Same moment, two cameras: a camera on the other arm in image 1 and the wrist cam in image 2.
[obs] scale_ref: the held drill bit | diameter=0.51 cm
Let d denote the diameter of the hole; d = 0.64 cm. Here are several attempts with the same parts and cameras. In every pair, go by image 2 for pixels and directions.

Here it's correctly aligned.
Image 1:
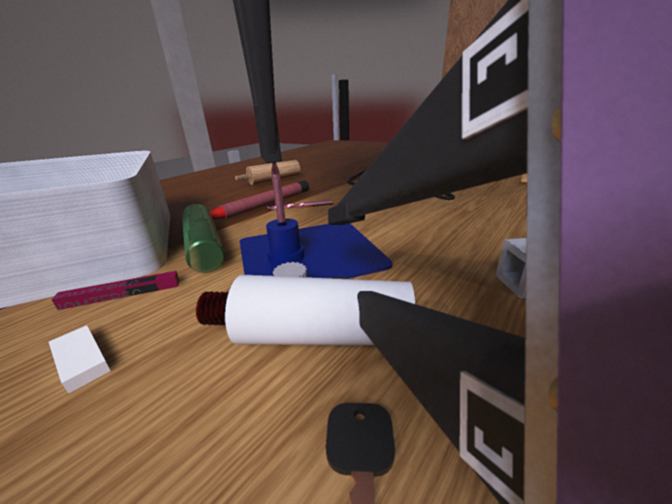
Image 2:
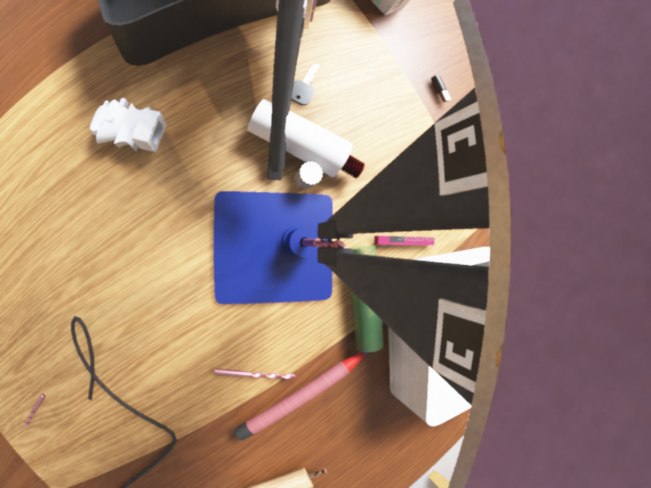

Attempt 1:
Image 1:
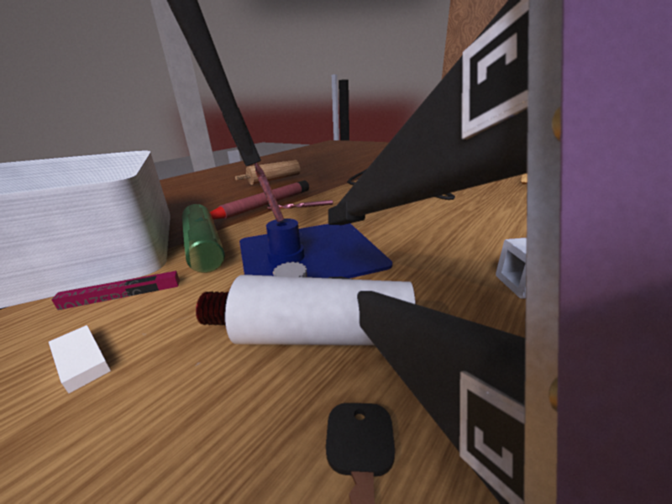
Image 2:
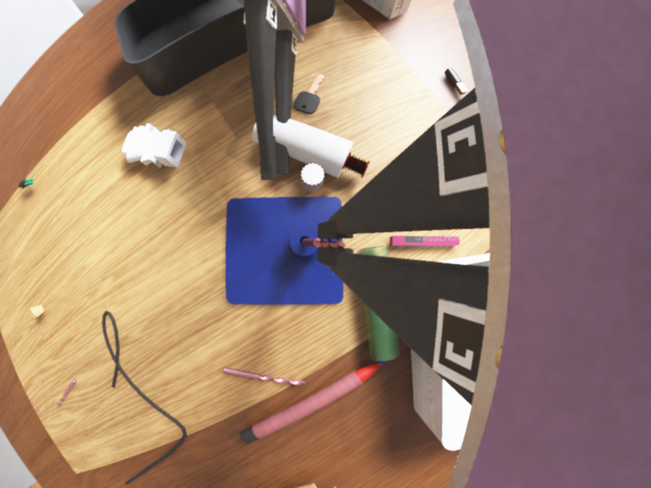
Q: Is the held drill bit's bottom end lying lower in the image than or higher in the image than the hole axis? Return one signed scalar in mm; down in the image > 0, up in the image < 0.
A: +1.2
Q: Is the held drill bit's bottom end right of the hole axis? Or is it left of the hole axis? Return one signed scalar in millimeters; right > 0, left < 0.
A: +0.5
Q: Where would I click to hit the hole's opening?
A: (304,241)

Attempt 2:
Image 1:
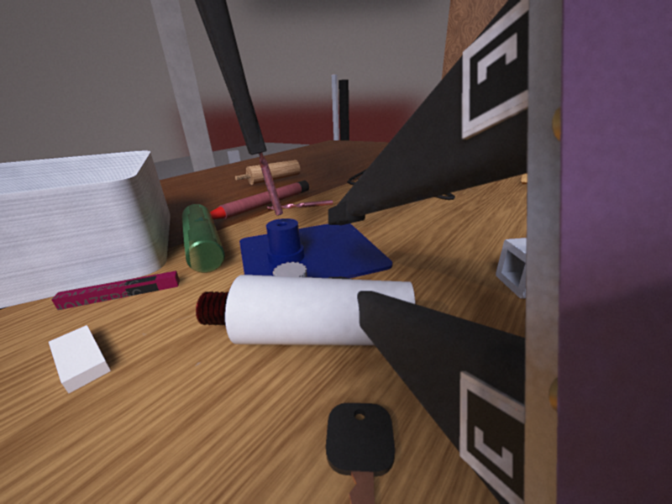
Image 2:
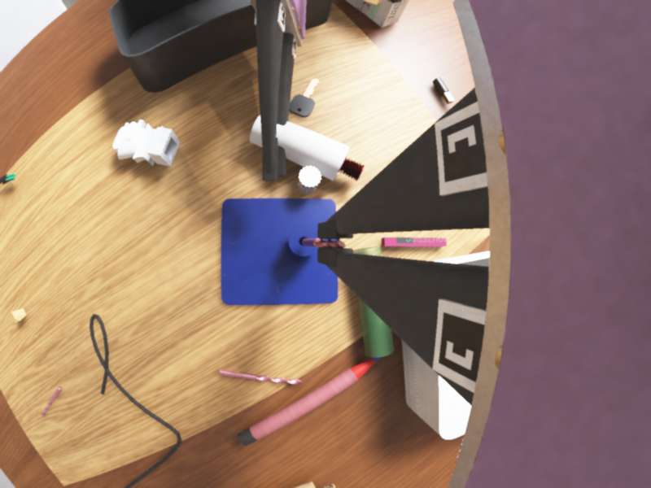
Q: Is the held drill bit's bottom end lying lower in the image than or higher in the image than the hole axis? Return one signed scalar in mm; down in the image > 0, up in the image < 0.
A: +1.3
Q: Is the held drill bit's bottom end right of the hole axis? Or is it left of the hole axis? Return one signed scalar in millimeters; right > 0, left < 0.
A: +0.7
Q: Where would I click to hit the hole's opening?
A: (303,241)

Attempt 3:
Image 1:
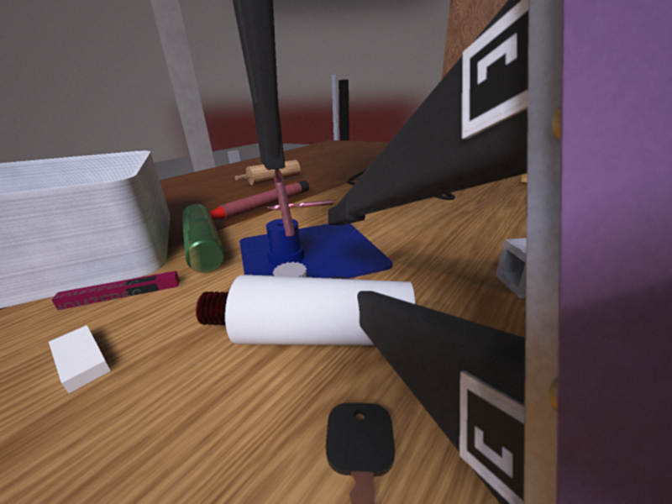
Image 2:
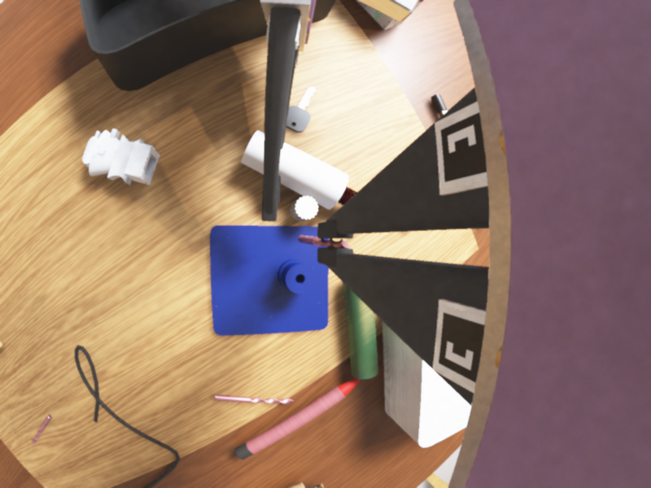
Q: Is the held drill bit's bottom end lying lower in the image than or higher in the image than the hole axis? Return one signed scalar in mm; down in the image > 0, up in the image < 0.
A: -28.3
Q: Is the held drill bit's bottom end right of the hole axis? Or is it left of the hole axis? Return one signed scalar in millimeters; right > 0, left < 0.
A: 0.0
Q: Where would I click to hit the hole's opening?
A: (300,279)

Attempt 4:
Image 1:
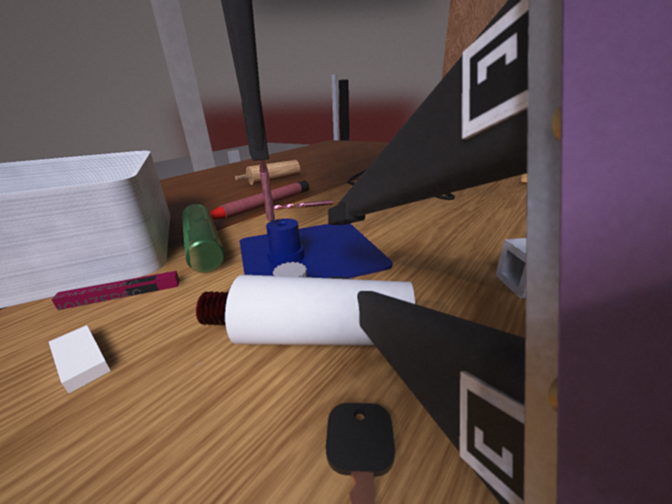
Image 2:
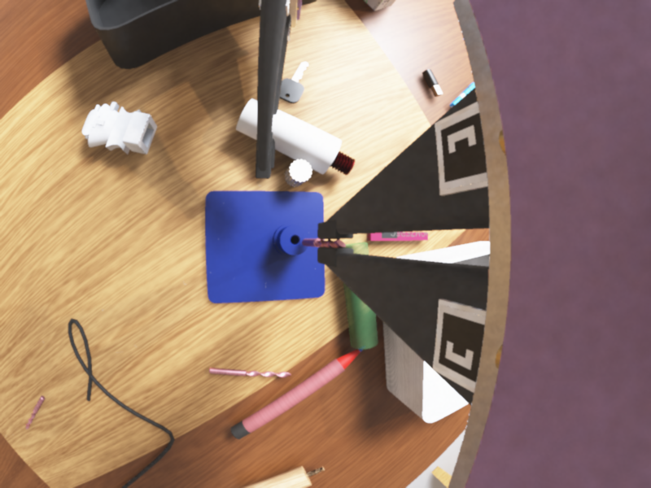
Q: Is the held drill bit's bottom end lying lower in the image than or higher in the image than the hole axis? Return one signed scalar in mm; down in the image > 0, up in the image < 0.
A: +1.6
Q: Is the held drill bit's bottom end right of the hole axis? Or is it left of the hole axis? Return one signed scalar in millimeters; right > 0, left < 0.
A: +6.6
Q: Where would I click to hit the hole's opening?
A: (295,240)
